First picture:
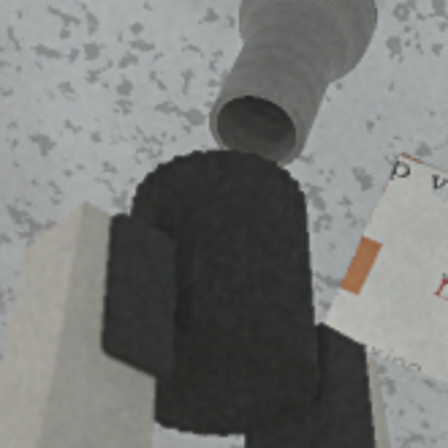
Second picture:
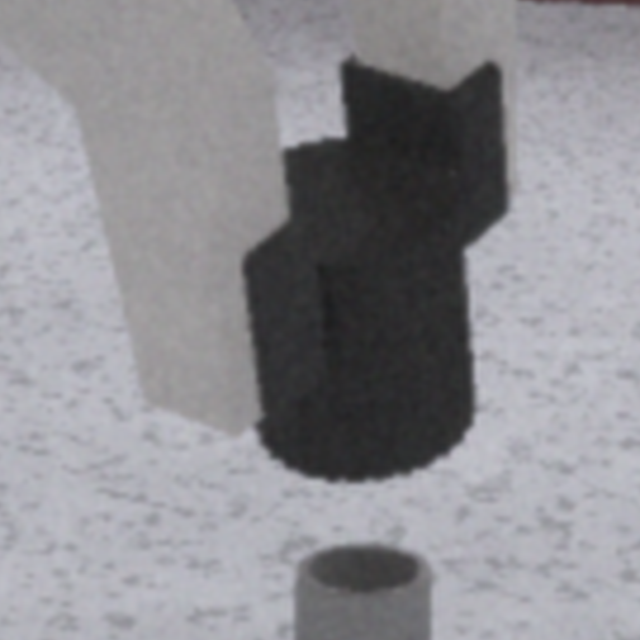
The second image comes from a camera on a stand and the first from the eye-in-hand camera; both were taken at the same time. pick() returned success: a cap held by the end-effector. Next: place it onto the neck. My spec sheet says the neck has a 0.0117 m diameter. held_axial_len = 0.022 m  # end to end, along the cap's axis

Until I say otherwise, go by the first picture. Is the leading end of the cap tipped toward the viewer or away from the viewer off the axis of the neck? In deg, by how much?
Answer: Toward, 2 degrees
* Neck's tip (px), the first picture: (256,130)
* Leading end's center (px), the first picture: (218,209)
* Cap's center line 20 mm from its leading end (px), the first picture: (219,369)
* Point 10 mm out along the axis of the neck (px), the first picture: (231,184)
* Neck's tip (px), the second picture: (364,568)
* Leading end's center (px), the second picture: (365,412)
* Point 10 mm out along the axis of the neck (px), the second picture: (367,459)
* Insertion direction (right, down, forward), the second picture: [-0.05, 0.96, 0.27]
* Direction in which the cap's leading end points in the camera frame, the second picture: [0.02, 0.83, 0.55]
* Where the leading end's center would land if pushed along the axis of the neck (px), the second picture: (361,567)
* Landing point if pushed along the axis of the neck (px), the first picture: (254,131)

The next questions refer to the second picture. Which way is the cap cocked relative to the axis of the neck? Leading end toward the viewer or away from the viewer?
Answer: Away

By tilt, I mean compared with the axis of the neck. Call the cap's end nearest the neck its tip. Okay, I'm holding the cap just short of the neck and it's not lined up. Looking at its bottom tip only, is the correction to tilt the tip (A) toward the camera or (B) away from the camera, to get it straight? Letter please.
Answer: A
